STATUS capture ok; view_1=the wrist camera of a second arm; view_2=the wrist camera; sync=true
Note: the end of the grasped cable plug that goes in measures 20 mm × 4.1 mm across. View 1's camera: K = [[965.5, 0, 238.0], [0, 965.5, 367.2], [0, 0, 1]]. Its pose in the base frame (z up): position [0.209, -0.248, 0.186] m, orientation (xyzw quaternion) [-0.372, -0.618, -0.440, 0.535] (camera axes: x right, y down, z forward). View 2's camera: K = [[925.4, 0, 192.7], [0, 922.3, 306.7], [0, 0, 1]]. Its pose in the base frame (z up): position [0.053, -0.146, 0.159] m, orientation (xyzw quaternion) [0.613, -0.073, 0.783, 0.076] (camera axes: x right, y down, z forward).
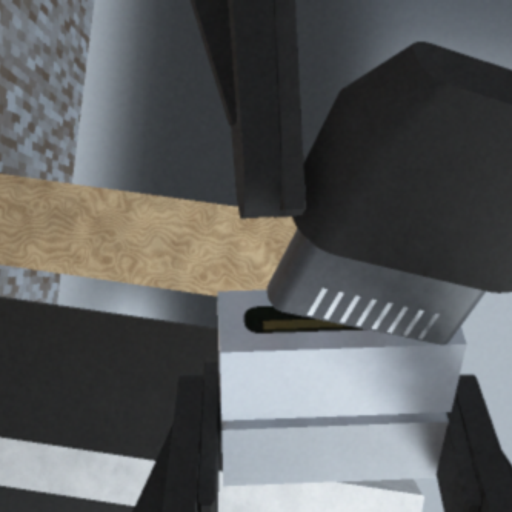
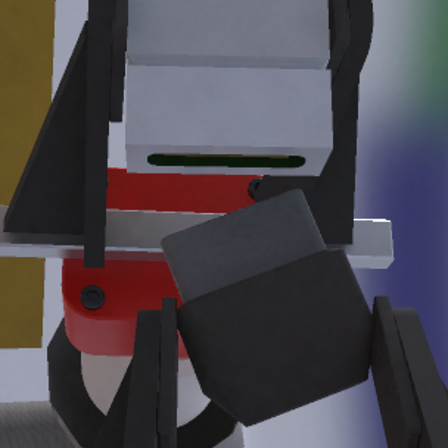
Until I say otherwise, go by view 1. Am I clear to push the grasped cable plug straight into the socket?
Not yet. Swing the grasped cable plug's tail end 21° left and 4° toward the camera, pivoting on its leading end. Turn it 3° clockwise, as seen from its tail end. Move the grasped cable plug 2 mm left and 6 mm away from the camera. Then push it straight in.
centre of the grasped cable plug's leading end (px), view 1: [359, 315]
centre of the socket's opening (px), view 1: [338, 317]
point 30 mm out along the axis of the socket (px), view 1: [364, 54]
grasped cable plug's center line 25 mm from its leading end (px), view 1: [494, 101]
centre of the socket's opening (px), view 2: [226, 160]
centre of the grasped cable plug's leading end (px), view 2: [230, 216]
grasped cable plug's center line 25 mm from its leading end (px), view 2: [301, 391]
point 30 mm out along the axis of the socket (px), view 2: [228, 394]
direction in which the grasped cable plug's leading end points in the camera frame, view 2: [-0.36, -0.92, 0.18]
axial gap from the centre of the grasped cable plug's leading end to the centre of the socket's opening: 5 mm
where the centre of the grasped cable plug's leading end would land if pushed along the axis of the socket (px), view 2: [230, 177]
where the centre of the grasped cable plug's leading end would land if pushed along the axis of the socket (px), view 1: [354, 355]

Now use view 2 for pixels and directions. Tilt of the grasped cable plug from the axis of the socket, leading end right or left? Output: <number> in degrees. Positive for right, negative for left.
-21

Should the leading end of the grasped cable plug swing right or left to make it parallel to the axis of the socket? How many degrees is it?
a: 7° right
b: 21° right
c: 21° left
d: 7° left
b
